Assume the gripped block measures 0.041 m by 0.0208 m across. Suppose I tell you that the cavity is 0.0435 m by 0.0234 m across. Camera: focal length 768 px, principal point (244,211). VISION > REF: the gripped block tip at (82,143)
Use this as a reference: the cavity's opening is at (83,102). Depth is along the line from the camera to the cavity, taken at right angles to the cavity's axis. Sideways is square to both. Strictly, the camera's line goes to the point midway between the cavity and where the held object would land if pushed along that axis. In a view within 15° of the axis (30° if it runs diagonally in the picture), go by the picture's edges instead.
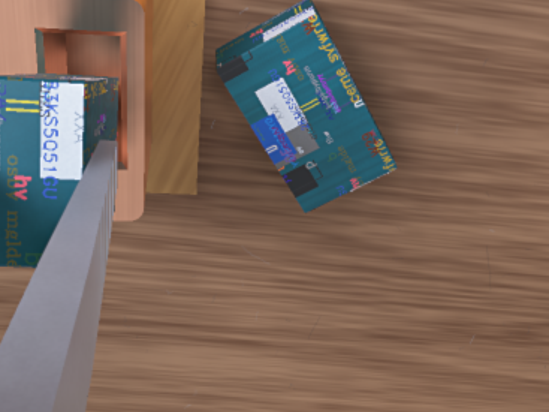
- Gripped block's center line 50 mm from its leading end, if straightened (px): (56,234)
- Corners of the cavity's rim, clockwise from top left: (41,34), (119,38), (121,164), (50,161)
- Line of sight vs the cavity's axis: 25 degrees

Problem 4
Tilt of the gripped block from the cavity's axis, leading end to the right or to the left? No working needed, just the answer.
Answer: Right

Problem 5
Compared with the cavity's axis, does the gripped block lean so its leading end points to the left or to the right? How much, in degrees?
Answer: Right, 6 degrees

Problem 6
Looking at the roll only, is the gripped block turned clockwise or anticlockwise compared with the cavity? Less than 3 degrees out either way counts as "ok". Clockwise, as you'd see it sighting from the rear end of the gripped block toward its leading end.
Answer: ok

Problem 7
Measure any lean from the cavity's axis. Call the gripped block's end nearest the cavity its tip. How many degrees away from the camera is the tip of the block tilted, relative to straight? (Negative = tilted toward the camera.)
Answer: 21°

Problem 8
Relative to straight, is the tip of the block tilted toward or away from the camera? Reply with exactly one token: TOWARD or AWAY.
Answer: AWAY

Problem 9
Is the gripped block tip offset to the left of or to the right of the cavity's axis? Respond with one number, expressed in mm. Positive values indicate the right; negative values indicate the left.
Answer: 3

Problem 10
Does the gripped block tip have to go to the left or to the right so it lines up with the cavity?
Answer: Left
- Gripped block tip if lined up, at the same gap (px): (77,122)
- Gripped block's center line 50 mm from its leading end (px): (53,163)
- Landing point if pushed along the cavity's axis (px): (88,122)

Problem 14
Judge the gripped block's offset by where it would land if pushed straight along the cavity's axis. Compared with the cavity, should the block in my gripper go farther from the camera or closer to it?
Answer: It should go closer to the camera.
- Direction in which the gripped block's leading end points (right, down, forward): [-0.07, -0.18, 0.98]
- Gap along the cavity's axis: 14 mm
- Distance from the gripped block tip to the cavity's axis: 7 mm
